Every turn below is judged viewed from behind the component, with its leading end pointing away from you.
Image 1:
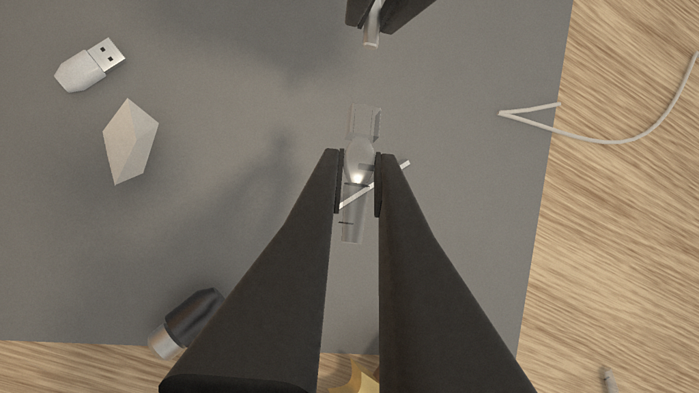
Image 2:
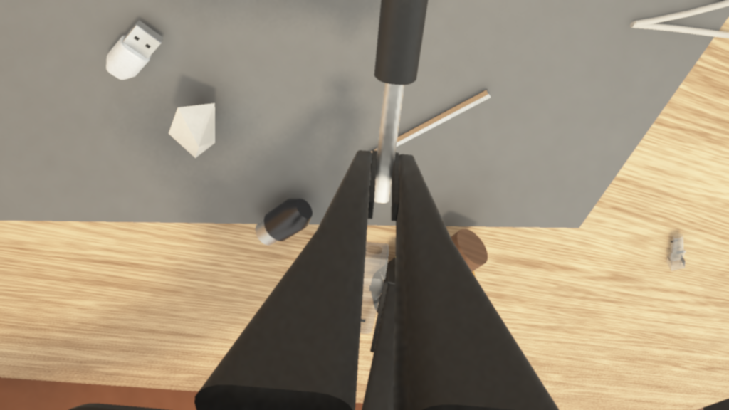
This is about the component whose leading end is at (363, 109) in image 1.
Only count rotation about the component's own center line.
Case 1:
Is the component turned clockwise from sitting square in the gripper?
Yes
